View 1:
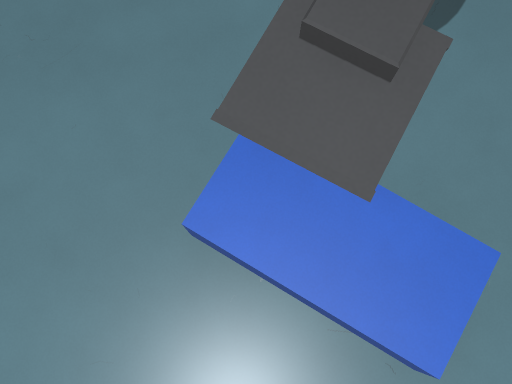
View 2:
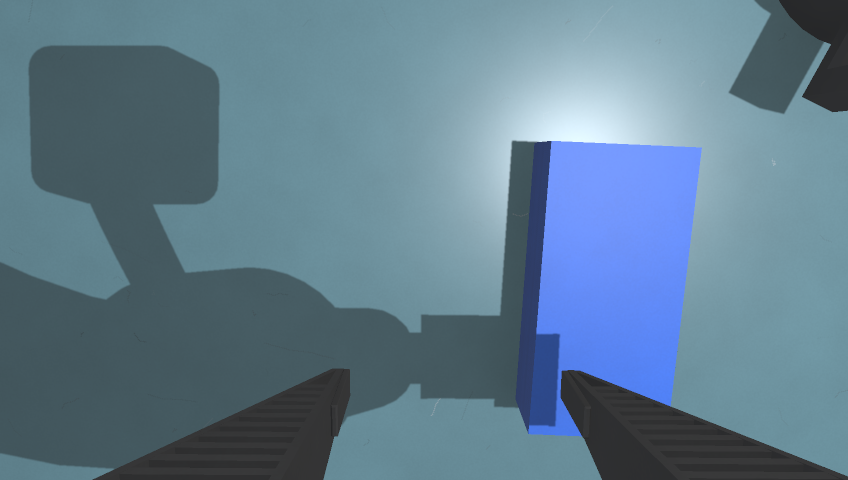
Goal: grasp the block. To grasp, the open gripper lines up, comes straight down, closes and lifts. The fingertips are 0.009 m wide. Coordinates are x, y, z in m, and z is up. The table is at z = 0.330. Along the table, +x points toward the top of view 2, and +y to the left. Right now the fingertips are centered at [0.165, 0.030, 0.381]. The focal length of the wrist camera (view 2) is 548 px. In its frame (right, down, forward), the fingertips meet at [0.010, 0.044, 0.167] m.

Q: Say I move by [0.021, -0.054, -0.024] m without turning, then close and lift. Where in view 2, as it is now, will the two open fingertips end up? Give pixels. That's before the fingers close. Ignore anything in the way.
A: [515, 294] and [702, 296]

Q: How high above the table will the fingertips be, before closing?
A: 0.027 m

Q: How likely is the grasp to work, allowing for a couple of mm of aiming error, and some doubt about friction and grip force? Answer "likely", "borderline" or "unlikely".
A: borderline

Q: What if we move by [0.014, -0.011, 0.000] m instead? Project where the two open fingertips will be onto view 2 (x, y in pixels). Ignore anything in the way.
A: [386, 339] and [599, 340]

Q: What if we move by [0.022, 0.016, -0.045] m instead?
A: [322, 278] and [491, 280]

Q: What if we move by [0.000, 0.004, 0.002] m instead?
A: [335, 384] and [548, 386]

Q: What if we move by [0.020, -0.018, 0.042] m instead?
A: [404, 374] and [691, 376]

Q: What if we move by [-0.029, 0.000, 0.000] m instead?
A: [352, 470] and [557, 472]
